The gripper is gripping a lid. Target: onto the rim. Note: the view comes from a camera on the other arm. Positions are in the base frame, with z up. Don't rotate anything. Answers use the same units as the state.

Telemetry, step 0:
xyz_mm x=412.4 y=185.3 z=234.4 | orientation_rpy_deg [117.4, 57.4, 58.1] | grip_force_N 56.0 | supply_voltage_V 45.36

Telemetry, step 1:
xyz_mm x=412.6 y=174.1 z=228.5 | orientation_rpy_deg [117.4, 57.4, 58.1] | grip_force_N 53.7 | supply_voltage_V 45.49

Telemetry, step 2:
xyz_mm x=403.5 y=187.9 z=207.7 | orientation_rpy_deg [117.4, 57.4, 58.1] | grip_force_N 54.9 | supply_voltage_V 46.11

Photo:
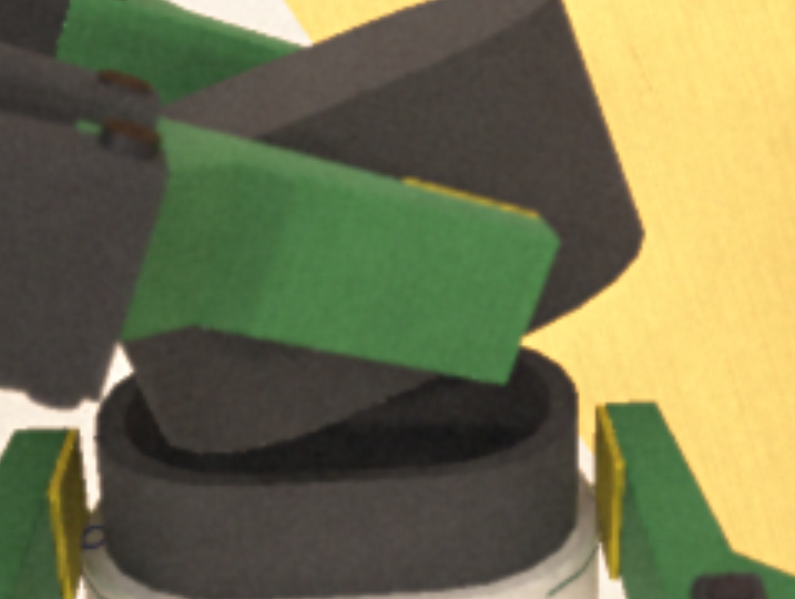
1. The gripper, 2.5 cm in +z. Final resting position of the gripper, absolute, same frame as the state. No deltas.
x=403.5 y=187.9 z=232.7
